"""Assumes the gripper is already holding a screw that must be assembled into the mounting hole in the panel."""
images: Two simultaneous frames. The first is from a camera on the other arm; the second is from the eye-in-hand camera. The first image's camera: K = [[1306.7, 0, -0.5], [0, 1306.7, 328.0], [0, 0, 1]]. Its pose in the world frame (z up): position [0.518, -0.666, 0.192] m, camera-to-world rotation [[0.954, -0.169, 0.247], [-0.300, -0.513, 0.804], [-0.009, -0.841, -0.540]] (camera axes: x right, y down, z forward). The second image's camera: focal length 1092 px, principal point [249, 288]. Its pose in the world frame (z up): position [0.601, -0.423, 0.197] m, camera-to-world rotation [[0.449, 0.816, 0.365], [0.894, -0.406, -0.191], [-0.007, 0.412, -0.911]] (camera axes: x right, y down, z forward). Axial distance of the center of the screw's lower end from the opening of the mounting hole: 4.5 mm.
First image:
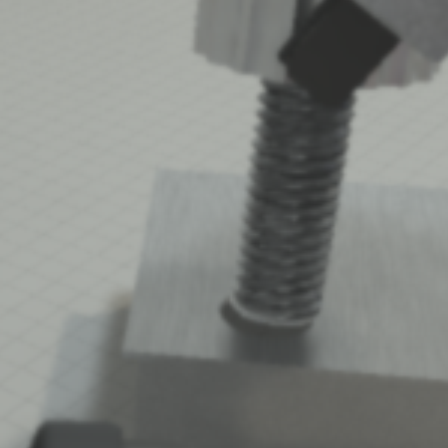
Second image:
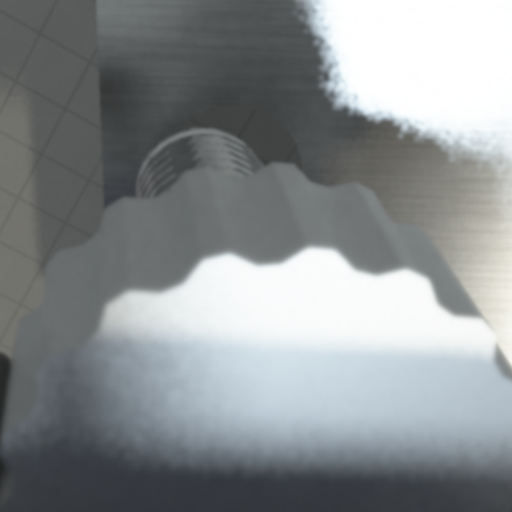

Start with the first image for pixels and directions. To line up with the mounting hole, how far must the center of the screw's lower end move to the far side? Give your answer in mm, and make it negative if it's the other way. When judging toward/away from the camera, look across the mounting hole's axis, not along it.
5

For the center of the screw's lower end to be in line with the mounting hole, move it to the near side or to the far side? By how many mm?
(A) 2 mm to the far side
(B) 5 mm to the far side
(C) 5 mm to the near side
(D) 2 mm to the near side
B

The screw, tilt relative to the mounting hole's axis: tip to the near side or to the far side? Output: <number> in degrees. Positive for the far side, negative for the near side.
-8

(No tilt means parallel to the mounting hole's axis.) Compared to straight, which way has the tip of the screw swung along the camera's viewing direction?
Toward the camera

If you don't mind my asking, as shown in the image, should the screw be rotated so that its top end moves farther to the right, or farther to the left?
Its top end should move 2° farther to the left.

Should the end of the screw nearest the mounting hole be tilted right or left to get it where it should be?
right
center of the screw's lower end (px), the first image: [274, 308]
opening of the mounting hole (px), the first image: [266, 313]
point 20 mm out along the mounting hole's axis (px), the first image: [276, 233]
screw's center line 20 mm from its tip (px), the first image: [288, 221]
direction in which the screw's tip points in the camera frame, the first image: [-0.05, 0.90, 0.43]
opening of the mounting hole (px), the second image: [234, 172]
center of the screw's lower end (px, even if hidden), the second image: [200, 188]
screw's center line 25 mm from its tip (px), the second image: [217, 259]
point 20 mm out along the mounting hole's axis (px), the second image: [231, 218]
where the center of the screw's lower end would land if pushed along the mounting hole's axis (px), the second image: [202, 179]
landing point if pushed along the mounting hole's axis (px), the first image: [272, 325]

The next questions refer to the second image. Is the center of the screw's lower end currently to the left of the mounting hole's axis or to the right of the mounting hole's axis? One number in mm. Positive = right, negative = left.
-5
